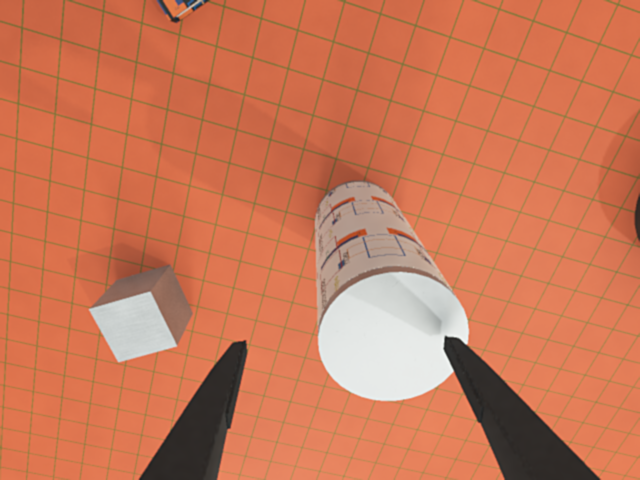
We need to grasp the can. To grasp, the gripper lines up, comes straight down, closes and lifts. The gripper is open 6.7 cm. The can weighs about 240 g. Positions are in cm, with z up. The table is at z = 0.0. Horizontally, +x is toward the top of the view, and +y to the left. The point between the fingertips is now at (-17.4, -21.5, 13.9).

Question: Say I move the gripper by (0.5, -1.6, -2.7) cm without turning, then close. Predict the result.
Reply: It's held firmly, and lifts cleanly.
